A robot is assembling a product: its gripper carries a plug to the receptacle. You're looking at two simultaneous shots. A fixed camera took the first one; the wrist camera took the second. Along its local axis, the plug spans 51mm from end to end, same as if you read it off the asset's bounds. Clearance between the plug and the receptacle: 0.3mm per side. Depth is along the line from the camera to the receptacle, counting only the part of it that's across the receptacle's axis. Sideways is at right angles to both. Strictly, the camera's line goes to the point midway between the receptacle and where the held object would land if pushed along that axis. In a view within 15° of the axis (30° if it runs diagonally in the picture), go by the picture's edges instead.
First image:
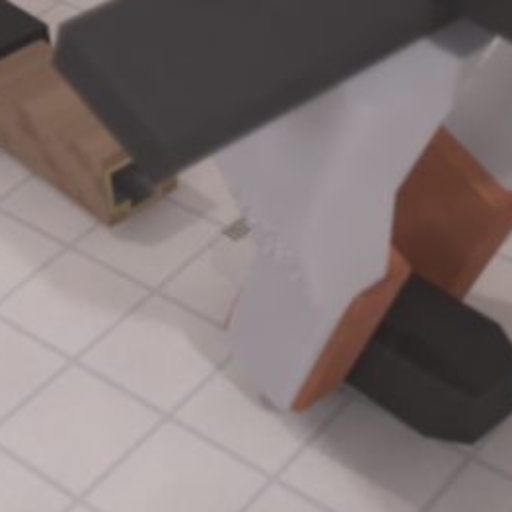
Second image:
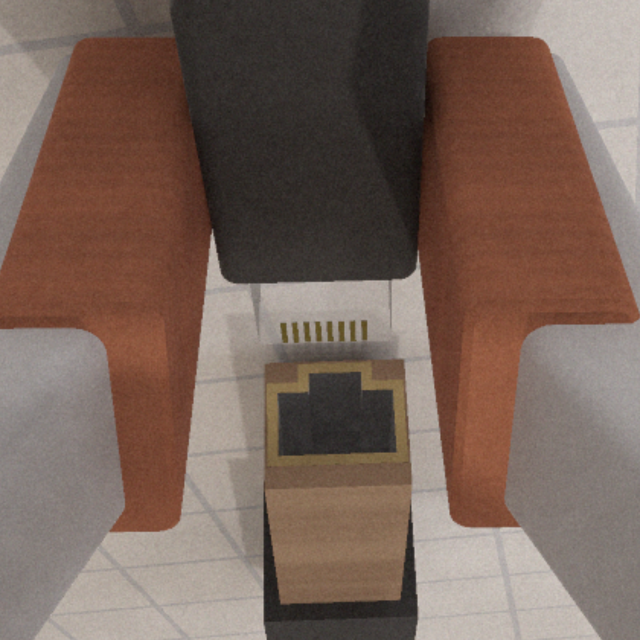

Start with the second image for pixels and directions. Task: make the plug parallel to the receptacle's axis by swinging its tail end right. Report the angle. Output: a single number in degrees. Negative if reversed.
+1

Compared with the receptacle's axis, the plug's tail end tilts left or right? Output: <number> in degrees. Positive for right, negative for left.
-1
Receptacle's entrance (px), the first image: (140, 174)
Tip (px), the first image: (237, 234)
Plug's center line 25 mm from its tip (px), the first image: (355, 311)
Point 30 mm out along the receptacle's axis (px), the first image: (262, 257)
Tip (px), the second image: (324, 311)
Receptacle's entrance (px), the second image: (336, 422)
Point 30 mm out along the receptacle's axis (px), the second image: (333, 271)
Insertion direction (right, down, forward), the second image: [0.00, 0.53, 0.85]
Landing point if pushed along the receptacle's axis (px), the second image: (328, 422)
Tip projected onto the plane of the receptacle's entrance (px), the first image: (144, 172)
